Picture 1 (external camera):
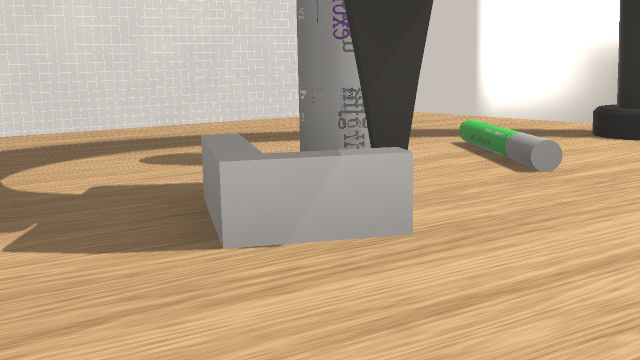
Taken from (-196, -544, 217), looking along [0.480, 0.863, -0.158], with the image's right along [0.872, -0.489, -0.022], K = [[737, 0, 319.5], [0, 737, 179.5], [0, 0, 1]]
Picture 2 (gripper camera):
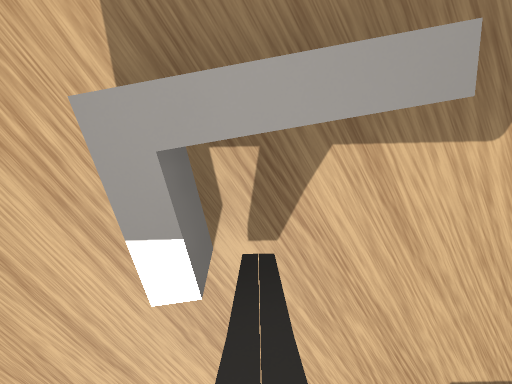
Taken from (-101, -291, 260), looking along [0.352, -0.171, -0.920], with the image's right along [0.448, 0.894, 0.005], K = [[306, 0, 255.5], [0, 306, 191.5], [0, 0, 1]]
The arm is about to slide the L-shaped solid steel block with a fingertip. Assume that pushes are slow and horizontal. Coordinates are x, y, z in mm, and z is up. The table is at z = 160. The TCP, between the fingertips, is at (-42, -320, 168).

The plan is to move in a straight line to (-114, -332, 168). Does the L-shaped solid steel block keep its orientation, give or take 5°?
No.

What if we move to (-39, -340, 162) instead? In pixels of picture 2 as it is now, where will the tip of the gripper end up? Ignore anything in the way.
(215, 276)
